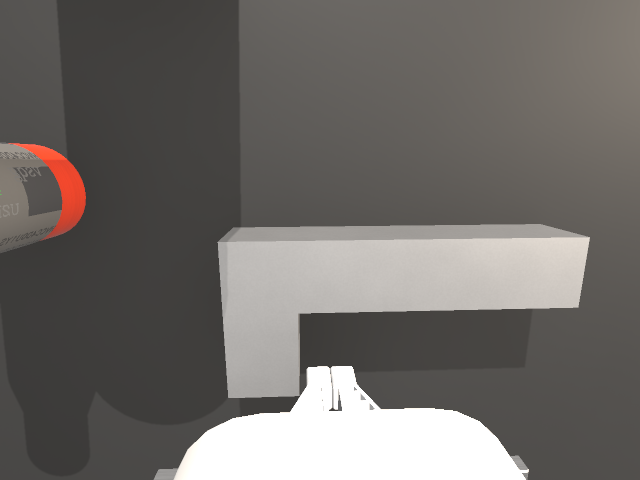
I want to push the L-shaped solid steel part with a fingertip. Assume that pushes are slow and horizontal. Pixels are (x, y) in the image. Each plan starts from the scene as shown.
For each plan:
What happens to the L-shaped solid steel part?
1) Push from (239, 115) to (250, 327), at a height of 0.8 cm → It slides, and turns counterclockwise by about 30° (seen from above).
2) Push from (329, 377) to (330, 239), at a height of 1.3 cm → It slides, and turns clockwise by about 20° (seen from above).
